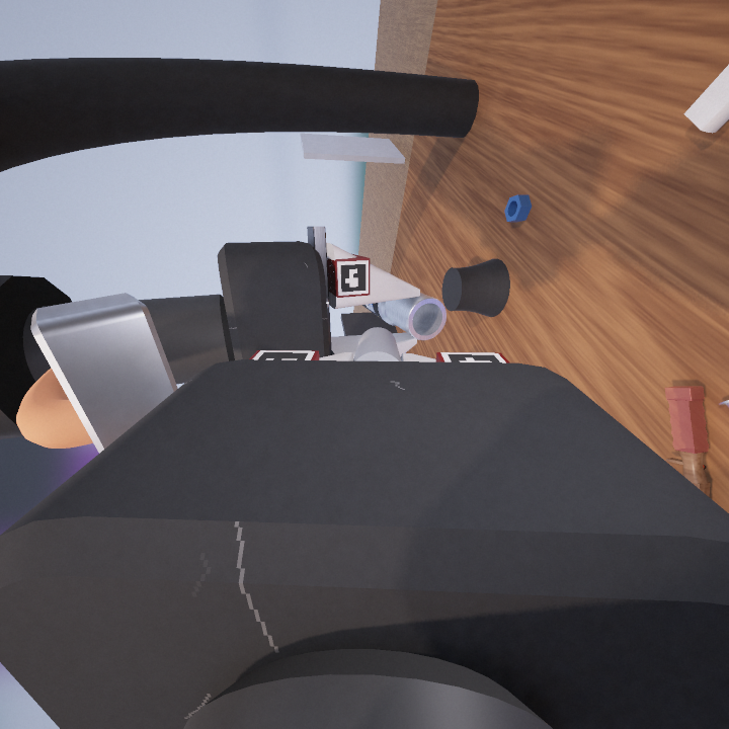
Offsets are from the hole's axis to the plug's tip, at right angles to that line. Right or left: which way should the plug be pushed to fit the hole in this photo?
It should be pushed to the right.
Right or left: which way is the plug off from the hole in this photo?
It's off to the left.
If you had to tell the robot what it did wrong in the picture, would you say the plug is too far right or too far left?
I'd say it's too far left.
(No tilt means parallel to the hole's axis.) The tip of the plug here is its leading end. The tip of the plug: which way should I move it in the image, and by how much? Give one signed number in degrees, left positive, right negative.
21°
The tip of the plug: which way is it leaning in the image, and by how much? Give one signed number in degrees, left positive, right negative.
-21°
